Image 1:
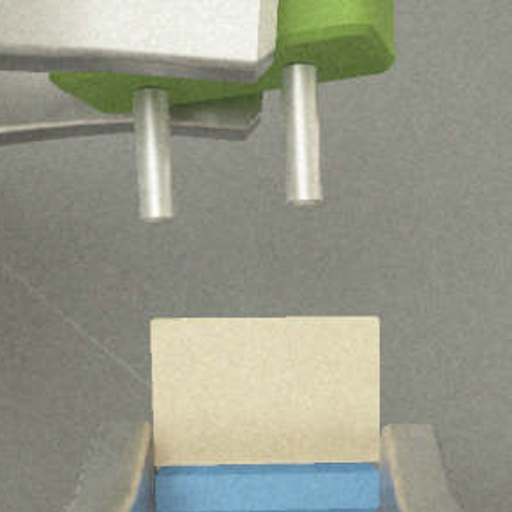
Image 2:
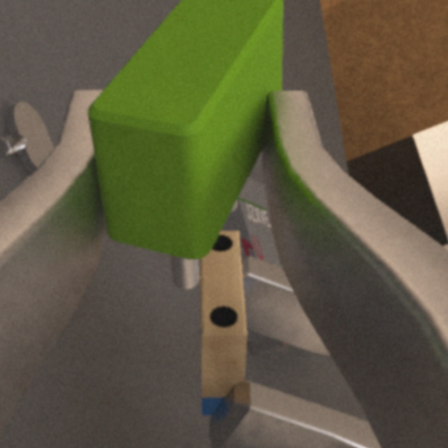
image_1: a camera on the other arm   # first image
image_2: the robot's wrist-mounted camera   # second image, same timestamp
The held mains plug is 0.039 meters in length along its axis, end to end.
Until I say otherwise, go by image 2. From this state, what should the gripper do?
Swing the held mains plug's back end 2.9° right and 2.1° away from the camera, pivoting on its leading end. Turn it 21.9° counterclockwise, as seen from its back end. Move the held mains plug 2.8 mm right and 3.9 mm away from the camera. Then guide it straight in.

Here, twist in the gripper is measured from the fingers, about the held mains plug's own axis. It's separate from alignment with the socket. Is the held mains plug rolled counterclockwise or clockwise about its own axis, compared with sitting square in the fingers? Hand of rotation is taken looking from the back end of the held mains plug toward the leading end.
Clockwise
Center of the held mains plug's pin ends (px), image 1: (229, 215)
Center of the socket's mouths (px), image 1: (264, 318)
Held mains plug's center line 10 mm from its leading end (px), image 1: (225, 131)
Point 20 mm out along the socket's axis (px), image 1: (261, 145)
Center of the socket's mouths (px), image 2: (221, 277)
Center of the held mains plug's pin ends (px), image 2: (206, 242)
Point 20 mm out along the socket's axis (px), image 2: (224, 194)
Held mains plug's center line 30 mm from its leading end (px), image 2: (198, 98)
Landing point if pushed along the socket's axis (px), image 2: (206, 293)
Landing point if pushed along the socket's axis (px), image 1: (231, 320)
